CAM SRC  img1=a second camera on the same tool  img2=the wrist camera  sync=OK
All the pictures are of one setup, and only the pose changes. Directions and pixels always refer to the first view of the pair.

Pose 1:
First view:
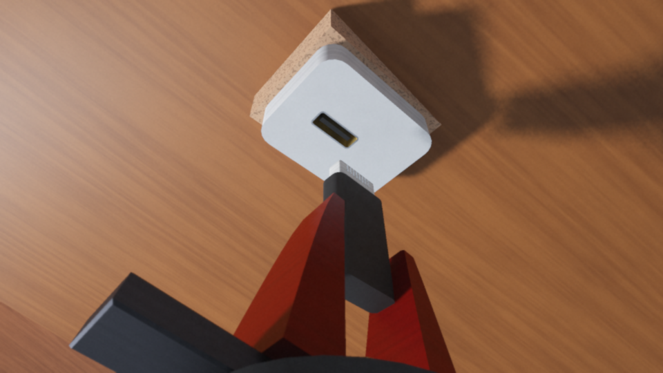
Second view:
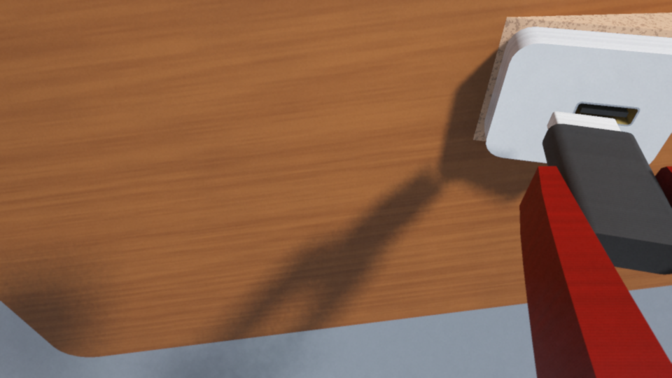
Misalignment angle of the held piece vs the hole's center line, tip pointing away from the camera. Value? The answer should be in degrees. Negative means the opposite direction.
0
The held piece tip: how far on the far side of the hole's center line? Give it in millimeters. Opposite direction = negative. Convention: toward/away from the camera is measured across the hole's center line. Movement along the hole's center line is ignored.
10.7
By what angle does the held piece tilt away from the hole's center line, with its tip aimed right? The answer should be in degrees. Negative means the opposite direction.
0
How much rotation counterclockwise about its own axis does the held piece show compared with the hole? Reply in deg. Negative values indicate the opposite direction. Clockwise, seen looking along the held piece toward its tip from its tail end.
-2
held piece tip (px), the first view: (351, 176)
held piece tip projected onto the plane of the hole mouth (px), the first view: (350, 153)

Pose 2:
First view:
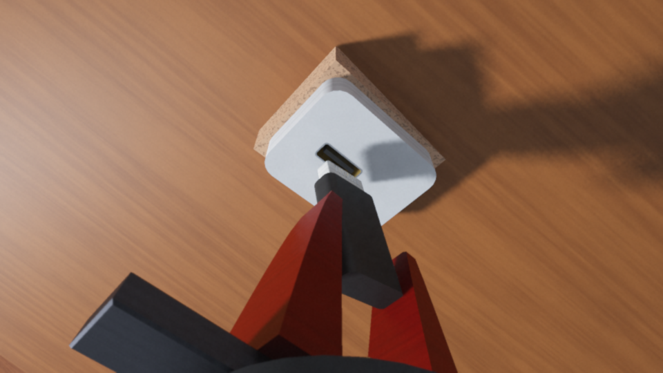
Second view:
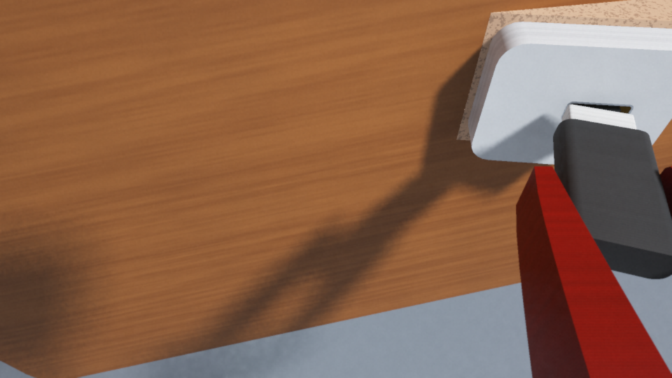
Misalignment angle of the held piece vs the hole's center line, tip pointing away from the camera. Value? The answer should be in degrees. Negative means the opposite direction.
-7
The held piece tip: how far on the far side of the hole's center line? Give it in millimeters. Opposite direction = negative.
2.7
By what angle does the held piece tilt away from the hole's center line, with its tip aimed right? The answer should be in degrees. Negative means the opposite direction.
-8
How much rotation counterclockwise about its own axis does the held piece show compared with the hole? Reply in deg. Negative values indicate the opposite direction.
0
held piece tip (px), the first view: (339, 175)
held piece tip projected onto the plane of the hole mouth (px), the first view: (339, 169)

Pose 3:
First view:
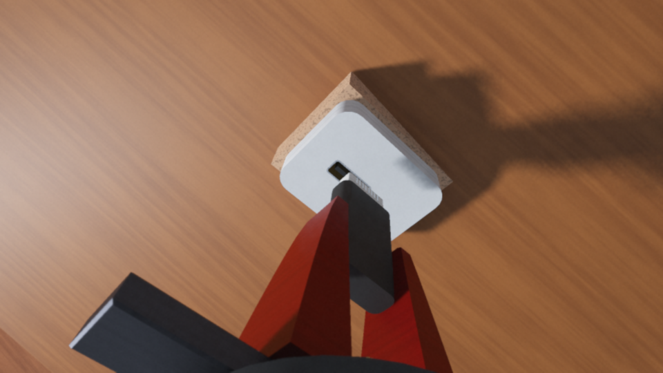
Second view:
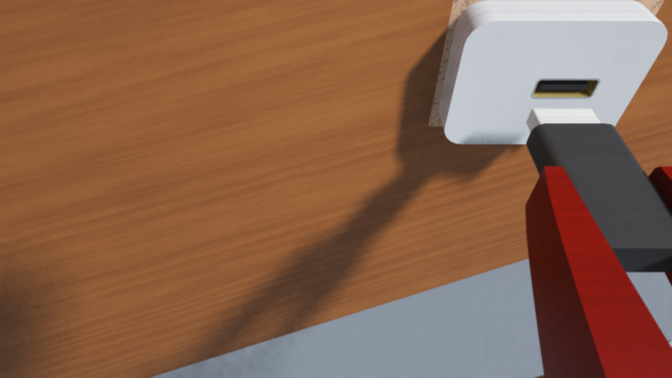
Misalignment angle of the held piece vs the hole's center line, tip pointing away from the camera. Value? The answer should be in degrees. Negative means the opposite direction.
0
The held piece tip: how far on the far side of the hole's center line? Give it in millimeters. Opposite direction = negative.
-0.5
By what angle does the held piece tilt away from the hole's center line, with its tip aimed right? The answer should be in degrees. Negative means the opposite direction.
0
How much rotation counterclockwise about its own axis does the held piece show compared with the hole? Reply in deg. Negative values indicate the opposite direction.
0
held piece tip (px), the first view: (361, 190)
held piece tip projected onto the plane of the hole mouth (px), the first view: (362, 179)

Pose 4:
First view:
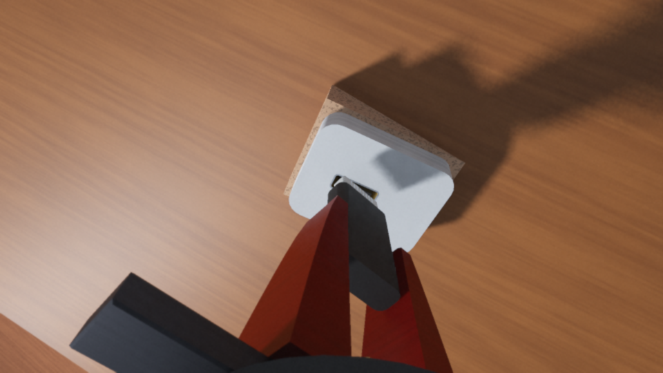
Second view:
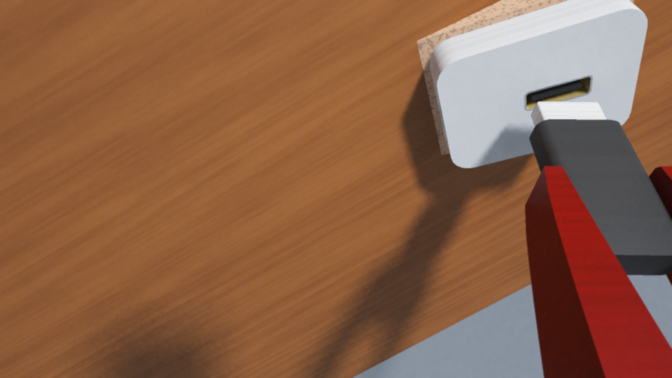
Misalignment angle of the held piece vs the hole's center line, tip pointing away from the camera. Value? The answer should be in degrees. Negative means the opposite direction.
4
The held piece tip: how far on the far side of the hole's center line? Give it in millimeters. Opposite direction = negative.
-1.5
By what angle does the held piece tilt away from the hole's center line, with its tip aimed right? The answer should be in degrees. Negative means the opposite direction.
-6
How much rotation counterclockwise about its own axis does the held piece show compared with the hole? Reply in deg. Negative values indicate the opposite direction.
-19
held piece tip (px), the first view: (355, 193)
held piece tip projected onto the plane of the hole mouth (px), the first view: (356, 186)
